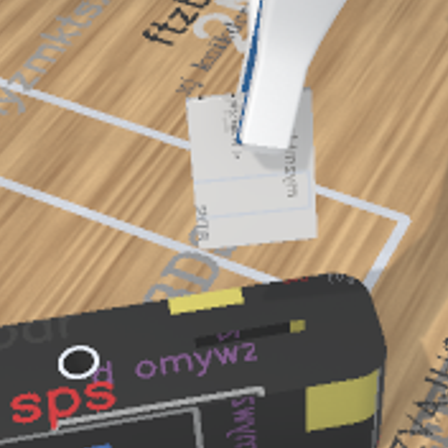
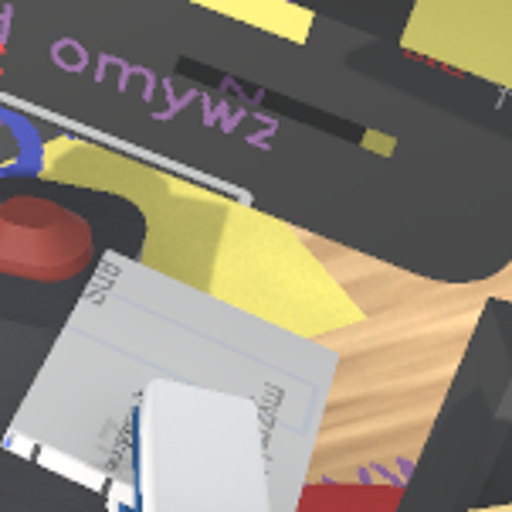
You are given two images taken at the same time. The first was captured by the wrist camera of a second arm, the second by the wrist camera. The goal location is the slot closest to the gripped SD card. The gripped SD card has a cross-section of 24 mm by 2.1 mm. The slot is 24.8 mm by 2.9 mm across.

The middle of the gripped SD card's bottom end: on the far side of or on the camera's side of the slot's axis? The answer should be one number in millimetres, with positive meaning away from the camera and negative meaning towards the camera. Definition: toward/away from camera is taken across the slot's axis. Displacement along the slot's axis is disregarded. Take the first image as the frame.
0
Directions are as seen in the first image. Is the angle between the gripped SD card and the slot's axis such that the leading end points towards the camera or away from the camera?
towards
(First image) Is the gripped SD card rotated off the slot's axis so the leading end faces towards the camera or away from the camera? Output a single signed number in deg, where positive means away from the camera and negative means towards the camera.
-19
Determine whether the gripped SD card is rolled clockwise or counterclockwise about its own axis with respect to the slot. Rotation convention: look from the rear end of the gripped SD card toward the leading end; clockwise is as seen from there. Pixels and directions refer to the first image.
clockwise
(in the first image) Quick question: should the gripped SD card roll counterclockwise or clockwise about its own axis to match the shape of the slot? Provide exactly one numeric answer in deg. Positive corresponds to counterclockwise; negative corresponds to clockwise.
4
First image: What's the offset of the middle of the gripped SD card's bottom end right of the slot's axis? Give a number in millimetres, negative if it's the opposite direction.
2
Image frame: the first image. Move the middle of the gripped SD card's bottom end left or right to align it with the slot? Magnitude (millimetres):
left, 2 mm
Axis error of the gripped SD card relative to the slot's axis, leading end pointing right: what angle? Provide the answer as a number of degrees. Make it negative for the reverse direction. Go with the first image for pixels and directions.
1
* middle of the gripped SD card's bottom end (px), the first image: (258, 242)
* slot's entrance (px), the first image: (250, 333)
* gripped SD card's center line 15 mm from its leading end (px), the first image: (253, 174)
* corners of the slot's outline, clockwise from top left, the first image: (194, 337), (304, 319), (307, 329), (196, 348)
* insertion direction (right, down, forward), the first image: [0.02, 0.64, 0.76]
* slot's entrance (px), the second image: (283, 105)
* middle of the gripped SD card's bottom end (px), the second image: (219, 308)
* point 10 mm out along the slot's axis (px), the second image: (255, 167)
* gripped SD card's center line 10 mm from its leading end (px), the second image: (197, 362)
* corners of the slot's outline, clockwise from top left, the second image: (178, 53), (397, 139), (389, 157), (172, 72)
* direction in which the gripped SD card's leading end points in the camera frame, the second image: [0.26, -0.36, 0.90]
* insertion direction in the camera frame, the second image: [0.36, -0.62, 0.70]
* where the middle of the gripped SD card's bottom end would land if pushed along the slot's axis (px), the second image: (305, 113)
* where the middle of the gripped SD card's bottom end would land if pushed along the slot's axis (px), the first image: (261, 331)
